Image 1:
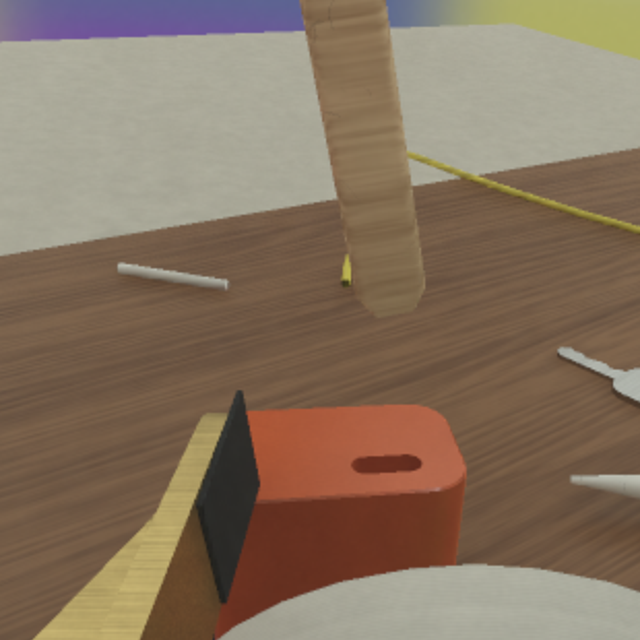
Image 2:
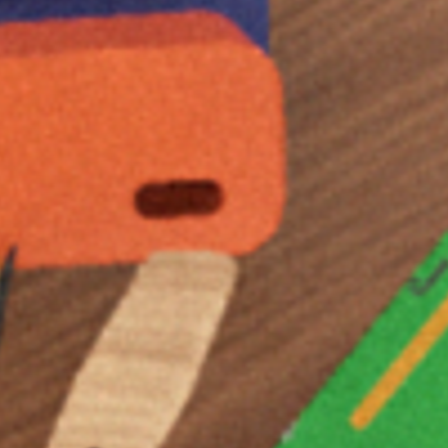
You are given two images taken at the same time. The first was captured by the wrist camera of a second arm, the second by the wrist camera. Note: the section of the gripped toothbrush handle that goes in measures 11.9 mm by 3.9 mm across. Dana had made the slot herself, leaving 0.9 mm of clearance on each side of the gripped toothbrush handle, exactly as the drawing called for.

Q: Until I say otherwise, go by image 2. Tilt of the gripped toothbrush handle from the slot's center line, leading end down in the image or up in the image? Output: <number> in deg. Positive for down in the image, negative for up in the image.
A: -1
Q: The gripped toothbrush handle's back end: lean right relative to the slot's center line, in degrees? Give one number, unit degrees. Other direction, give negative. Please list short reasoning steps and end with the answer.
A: Leading end at (195, 259)
50 mm back along its center line: (141, 368)
If it were straight, that would be at (237, 366)
The difference has a component of 95.1 px left
At about 9.34 px/mm, that's 95.1 / 9.34 = 10.2 mm
Its back end leans asin(10.2 / 50) = 12° that way, so its leading end points right
Final answer: -12
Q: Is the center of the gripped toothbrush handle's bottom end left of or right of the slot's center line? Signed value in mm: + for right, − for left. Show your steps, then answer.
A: Leading end at (195, 259), slot at (178, 199)
Gap along the axis ≈ 32.9 mm
Pushed straight in, it lands at (174, 208)
Its miss has a component of 3.8 px left
Scale that way ≈ 6.8 px/mm
Offset = 3.8 / 6.8 = 0.6 mm
Final answer: -0.6
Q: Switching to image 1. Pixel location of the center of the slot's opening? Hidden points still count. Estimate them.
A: (386, 464)
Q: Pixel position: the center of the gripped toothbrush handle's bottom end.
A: (394, 311)
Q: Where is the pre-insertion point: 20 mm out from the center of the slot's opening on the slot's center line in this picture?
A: (392, 373)
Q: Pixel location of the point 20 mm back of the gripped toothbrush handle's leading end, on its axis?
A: (375, 199)
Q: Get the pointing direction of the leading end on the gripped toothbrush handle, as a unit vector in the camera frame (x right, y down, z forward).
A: [0.10, 0.81, 0.58]
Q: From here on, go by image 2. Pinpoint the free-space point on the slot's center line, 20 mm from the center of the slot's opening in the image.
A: (191, 228)
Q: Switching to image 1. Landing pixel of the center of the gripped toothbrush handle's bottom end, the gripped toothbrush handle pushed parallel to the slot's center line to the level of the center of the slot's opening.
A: (384, 468)
